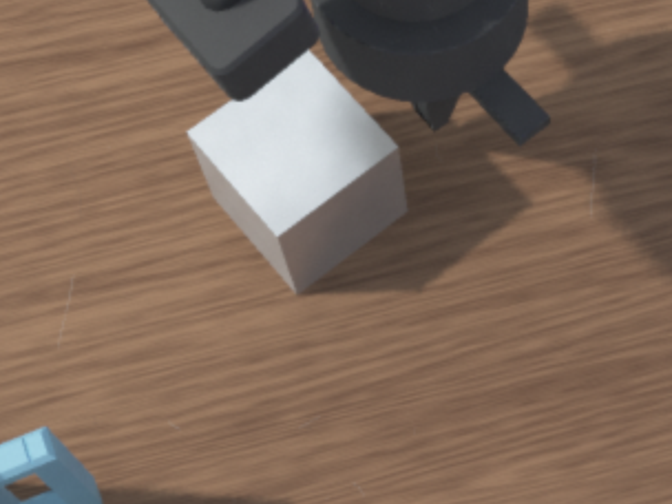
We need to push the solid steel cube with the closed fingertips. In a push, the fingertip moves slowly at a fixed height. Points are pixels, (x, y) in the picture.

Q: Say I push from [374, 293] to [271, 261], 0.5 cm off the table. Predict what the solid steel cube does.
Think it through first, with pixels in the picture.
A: In the picture, it goes mostly left.
The center of mass is at [301, 173]. Projected to the push's height, it's at [308, 198].
The push's line passes below the center of mass.
Pushing left, below the center of mass, turns it clockwise.
Answer: It slides, and turns clockwise by about 35° (seen from above).
